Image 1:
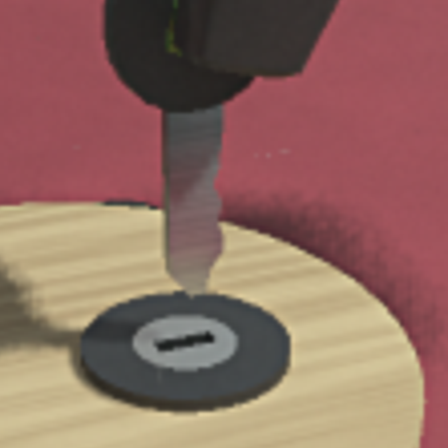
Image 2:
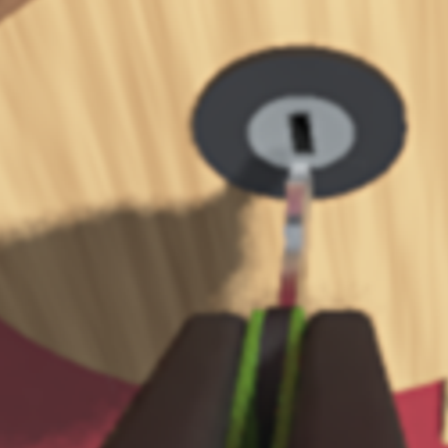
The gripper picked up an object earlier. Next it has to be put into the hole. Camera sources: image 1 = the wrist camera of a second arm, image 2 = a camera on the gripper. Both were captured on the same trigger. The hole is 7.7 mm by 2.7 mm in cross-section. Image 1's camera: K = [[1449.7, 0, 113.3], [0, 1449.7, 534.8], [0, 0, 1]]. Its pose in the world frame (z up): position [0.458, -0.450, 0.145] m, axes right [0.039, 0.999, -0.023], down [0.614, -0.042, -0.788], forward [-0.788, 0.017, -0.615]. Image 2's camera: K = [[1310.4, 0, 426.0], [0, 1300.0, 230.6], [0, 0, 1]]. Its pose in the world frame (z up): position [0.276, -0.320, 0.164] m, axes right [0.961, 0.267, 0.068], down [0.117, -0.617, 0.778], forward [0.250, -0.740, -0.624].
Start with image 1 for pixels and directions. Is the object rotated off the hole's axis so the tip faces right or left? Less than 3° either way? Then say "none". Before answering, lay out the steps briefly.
Tip at (195, 291)
20 mm back along its center line: (193, 132)
If it were straight, that would be at (196, 135)
The difference has a component of 3.9 px left
At about 8.72 px/mm, that's 3.9 / 8.72 = 0.4 mm
Its rear end leans asin(0.4 / 20) = 1° that way, so its tip points right
So: none
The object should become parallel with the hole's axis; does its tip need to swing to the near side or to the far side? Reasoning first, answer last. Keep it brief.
If it were straight, the object would be seen about 62° from end-on
It's seen about 65° from end-on
Its rear end leans 65 - 62 = 3° to the far side, so its tip points to the near side
So: far side
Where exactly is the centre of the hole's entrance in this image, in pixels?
(185, 342)
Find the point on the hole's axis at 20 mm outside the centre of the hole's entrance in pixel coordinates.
(186, 193)
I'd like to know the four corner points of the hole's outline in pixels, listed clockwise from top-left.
(152, 342), (209, 331), (217, 341), (160, 353)
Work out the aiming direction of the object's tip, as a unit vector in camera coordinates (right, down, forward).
[0.04, 0.82, 0.57]
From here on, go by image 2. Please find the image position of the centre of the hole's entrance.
(301, 133)
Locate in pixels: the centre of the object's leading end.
(301, 168)
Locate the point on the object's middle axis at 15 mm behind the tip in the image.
(294, 267)
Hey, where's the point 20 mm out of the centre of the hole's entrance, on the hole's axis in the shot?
(302, 260)
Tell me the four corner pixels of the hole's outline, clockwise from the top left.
(287, 113), (309, 111), (315, 153), (293, 155)
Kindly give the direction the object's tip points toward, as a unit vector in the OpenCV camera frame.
[-0.01, -0.78, 0.62]
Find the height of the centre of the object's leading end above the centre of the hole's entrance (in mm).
6.9
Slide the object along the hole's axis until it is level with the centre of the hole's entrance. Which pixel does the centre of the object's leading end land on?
(301, 127)
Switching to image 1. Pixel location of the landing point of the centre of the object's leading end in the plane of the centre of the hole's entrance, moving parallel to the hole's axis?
(194, 340)
